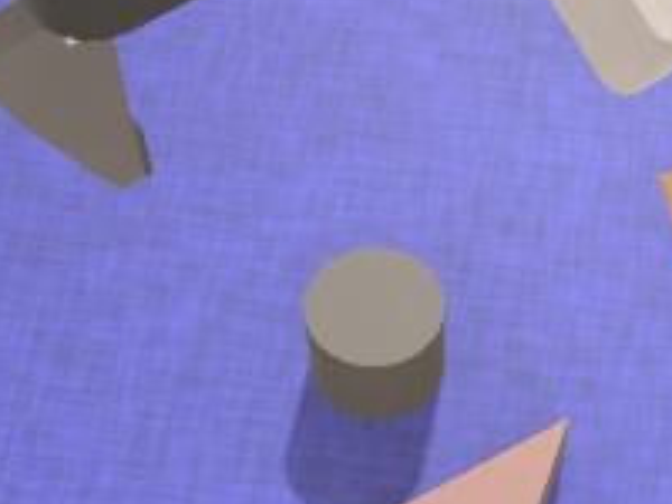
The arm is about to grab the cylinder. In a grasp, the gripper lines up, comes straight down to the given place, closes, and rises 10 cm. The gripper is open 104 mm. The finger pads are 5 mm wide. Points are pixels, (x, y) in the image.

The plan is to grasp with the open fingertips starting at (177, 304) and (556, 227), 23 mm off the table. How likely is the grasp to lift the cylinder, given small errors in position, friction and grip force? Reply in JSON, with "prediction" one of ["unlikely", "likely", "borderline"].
{"prediction": "unlikely"}
